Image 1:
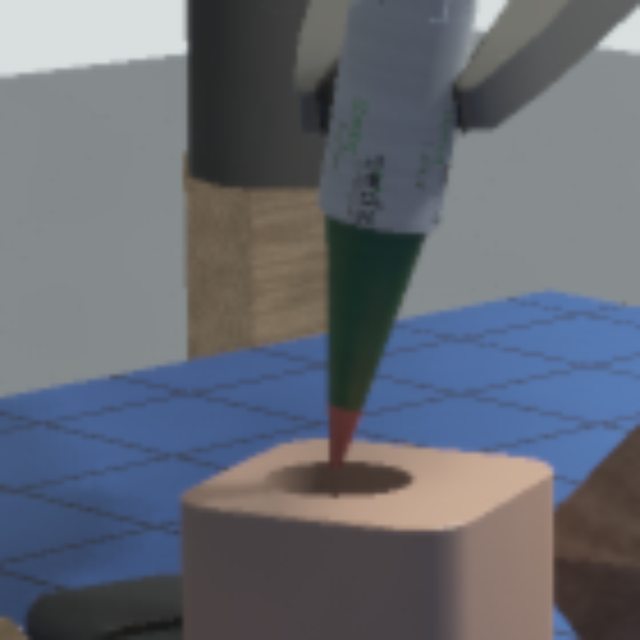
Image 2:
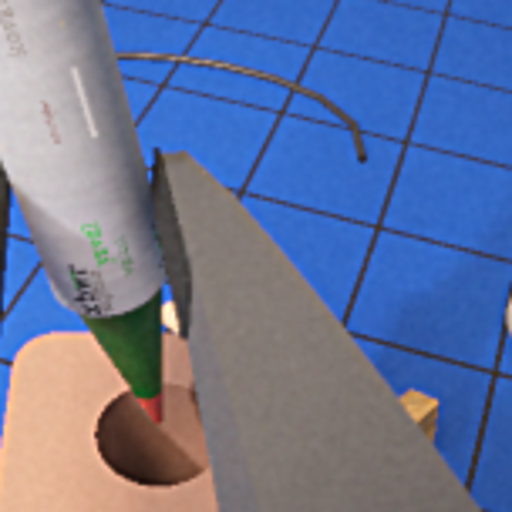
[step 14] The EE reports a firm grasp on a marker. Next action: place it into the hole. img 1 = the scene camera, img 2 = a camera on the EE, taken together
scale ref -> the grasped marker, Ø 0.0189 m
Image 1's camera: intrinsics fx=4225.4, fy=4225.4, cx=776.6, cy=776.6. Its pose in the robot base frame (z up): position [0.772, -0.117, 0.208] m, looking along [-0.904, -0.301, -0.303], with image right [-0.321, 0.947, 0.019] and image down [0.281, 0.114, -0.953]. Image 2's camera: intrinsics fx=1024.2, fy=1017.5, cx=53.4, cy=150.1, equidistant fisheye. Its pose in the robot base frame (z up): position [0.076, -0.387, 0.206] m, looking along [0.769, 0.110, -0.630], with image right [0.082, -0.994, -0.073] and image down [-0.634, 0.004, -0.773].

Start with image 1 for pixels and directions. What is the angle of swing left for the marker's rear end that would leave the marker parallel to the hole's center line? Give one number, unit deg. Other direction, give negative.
10

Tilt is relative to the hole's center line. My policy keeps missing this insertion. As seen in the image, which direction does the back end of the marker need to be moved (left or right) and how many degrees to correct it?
Left, 10 degrees

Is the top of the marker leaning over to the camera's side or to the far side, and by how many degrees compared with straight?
To the camera's side, 4 degrees.

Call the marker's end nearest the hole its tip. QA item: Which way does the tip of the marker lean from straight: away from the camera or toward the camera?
The tip leans 4° away from the camera.

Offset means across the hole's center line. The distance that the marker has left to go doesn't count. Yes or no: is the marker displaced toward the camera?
Yes

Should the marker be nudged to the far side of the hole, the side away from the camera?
Yes
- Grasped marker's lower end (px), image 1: (335, 467)
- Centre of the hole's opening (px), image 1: (338, 479)
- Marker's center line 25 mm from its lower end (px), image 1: (361, 314)
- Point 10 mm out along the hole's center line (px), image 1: (337, 416)
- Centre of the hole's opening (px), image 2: (159, 433)
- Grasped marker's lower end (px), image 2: (158, 419)
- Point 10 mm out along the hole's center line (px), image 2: (159, 401)
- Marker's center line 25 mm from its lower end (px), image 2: (130, 334)
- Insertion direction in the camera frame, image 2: [0.07, 0.77, 0.63]
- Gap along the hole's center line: 2 mm
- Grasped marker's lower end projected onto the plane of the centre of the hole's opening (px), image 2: (158, 426)
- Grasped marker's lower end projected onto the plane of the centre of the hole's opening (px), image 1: (335, 481)

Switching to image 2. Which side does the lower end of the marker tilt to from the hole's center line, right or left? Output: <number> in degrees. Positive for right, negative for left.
11

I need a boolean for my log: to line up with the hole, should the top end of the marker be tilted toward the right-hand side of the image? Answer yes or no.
yes
